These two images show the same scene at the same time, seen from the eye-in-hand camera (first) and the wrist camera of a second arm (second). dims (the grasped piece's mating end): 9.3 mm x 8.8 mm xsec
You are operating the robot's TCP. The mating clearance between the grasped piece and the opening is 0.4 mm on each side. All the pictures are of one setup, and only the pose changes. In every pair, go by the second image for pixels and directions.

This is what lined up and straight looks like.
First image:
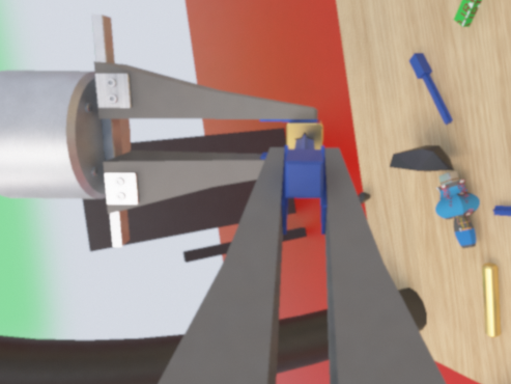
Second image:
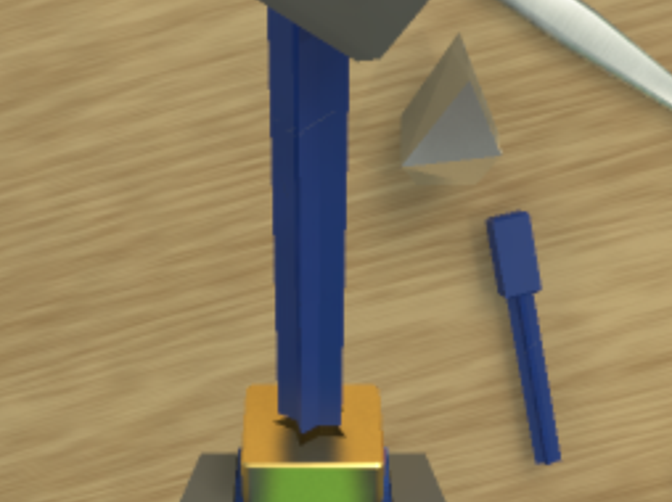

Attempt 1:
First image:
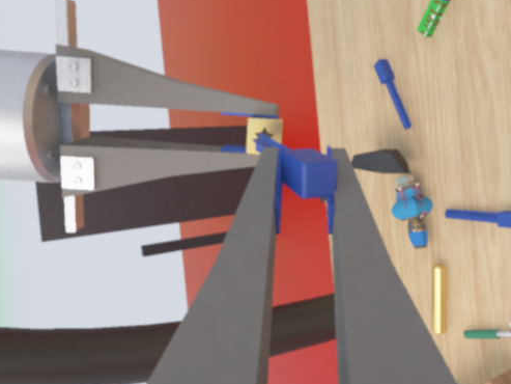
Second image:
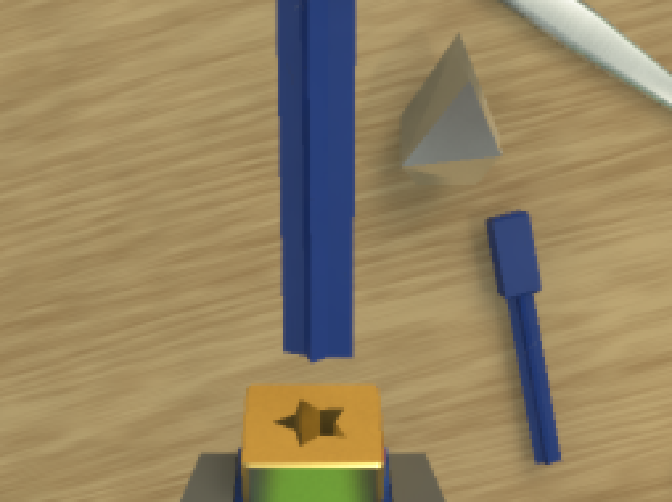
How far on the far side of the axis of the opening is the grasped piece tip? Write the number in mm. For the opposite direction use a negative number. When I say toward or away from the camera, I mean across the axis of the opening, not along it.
-1.6
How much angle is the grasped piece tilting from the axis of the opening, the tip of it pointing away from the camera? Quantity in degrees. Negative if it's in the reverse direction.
-15
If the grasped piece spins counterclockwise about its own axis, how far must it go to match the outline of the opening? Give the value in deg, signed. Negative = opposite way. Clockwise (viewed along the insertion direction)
-4
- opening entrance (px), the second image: [312, 422]
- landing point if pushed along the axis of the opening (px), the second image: [320, 429]
